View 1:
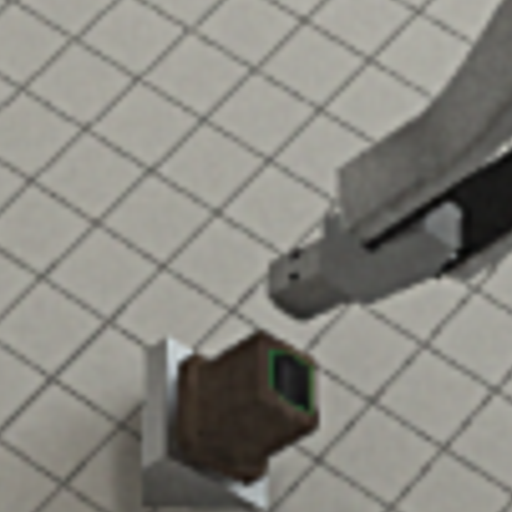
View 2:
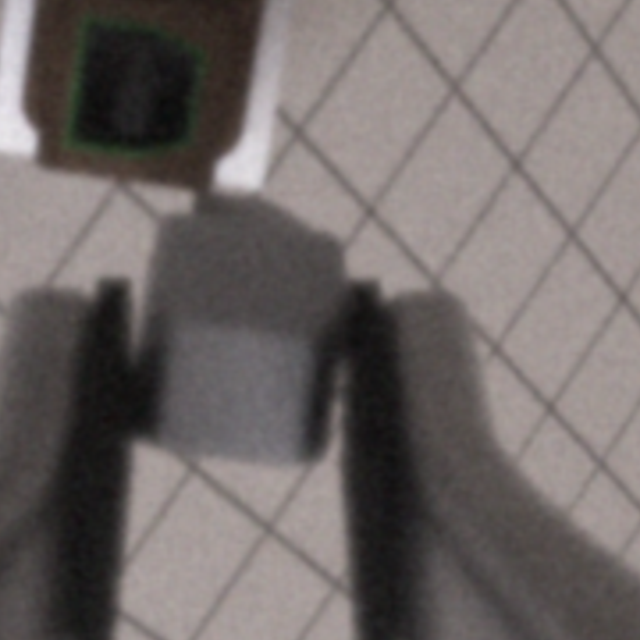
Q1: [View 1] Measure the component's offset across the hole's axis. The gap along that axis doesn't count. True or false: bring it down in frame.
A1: True
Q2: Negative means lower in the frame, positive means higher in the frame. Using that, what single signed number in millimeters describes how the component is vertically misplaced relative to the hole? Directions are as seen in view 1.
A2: +11 mm
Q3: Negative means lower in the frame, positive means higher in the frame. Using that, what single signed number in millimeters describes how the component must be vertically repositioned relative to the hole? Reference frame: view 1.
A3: -11 mm
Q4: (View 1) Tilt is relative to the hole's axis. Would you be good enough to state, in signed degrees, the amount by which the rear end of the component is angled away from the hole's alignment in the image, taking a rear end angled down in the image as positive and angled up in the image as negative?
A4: +6°
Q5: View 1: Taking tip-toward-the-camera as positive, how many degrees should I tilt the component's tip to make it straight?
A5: 3 degrees
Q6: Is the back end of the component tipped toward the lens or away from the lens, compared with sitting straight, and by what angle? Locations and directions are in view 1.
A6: Toward the lens, 3°
